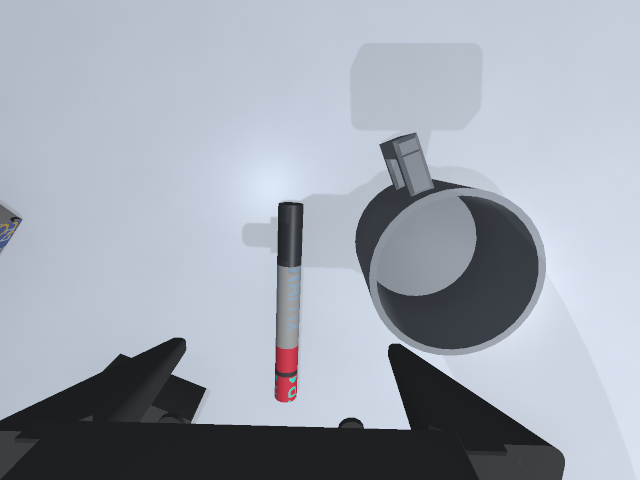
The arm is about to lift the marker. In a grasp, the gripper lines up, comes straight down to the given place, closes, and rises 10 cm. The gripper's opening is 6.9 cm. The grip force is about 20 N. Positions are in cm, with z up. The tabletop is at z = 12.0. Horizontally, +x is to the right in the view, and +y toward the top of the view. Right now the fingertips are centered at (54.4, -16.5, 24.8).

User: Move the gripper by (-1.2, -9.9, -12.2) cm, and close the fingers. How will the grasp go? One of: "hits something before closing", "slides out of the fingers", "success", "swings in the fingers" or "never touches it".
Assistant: success
